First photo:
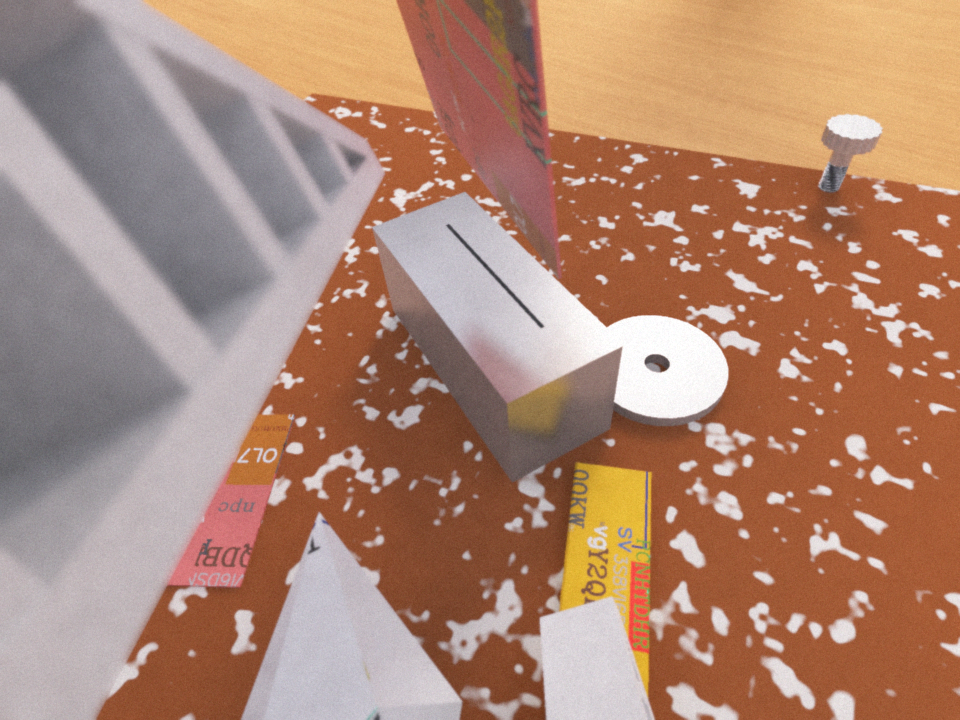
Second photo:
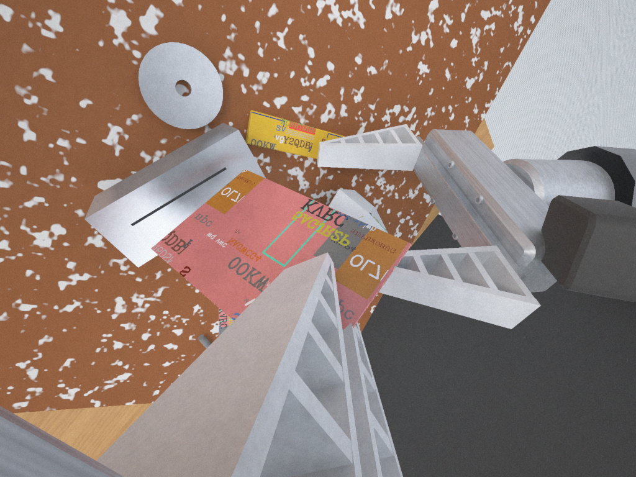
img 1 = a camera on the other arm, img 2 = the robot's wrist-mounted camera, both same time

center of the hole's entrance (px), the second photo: (180, 195)
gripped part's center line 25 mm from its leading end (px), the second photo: (237, 228)
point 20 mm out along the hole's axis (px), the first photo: (485, 212)
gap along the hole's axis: 2.84 cm
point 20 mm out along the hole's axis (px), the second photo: (184, 208)
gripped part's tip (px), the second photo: (202, 206)
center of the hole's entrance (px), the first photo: (490, 271)
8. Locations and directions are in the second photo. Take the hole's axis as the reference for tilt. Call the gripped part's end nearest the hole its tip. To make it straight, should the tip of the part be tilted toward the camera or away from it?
The tip should be tilted 12° away from the camera.
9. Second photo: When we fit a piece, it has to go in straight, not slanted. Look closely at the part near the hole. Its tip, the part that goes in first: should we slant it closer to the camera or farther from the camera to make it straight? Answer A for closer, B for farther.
B
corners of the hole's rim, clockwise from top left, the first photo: (446, 226), (450, 225), (542, 324), (538, 326)
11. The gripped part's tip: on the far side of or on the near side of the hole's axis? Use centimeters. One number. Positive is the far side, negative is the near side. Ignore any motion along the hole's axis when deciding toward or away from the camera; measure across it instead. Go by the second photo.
-0.15
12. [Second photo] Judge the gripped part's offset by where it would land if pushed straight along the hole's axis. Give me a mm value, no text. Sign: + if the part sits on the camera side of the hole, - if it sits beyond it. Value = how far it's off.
1.5
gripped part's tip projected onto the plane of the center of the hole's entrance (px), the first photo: (502, 285)
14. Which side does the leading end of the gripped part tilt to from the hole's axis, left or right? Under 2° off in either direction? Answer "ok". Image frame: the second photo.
left
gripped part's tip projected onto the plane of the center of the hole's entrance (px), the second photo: (193, 188)
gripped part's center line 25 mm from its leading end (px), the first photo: (479, 128)
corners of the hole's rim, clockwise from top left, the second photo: (132, 223), (223, 168), (225, 170), (134, 225)
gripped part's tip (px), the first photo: (496, 197)
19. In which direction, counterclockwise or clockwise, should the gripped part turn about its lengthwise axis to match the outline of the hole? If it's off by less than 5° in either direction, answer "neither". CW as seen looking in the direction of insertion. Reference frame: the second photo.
neither
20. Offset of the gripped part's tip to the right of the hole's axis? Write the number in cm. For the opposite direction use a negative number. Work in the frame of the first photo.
0.31
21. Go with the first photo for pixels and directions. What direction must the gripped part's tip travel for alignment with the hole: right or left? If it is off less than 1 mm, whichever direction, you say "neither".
left
